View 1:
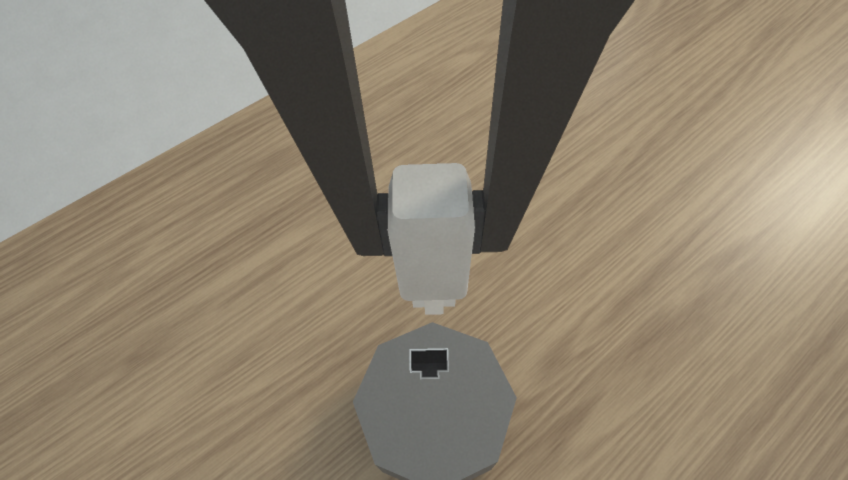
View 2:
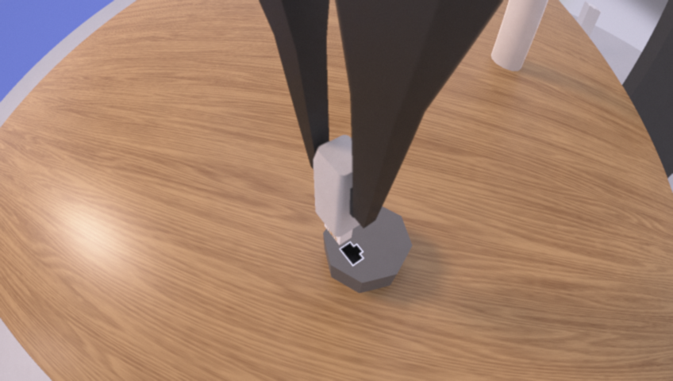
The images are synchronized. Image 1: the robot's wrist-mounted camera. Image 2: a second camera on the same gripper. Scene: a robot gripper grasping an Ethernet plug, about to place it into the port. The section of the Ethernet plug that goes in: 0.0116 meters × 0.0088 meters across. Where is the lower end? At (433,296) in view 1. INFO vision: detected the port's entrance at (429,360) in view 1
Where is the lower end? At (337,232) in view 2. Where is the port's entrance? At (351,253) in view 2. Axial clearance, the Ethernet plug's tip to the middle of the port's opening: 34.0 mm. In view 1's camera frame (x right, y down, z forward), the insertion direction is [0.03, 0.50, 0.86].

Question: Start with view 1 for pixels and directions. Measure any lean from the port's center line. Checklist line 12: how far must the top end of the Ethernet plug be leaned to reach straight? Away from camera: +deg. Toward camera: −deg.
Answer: 2.2°

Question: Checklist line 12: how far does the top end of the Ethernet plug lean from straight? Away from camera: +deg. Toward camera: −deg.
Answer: -2.2°

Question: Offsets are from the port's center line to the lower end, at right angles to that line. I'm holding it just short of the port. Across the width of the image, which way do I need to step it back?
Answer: To the left.

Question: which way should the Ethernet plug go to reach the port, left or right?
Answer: left

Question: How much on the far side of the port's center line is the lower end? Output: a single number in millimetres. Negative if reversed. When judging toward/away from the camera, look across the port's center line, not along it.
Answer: +8
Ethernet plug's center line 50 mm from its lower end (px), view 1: (430,200)
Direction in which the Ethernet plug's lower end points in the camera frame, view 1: [0.03, 0.47, 0.88]
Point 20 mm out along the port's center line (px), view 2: (353,238)
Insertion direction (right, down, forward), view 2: [0.00, 0.55, 0.83]
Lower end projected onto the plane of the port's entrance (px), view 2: (337,258)
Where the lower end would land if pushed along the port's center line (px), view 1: (435,336)
